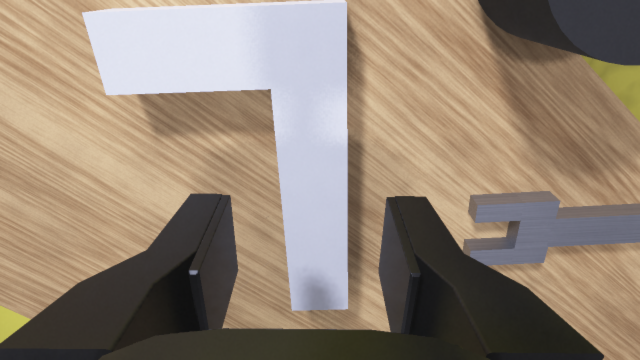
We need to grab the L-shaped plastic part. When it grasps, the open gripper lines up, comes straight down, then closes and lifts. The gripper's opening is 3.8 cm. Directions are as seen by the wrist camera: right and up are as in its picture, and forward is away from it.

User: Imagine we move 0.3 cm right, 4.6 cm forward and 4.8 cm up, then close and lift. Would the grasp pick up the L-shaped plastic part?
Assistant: No

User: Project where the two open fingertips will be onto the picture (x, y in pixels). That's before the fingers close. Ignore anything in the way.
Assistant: (268, 89) and (369, 91)

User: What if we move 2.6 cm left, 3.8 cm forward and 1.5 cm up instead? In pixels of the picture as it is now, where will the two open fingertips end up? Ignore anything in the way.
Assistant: (185, 176) and (292, 177)

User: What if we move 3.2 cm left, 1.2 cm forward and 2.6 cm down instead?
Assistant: (134, 318) and (266, 319)

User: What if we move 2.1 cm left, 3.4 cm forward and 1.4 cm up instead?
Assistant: (197, 179) and (306, 180)

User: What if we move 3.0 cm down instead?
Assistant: (235, 350) and (381, 352)

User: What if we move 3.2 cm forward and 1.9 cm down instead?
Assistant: (255, 275) and (366, 276)

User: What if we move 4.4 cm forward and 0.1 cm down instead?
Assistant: (261, 220) and (362, 221)
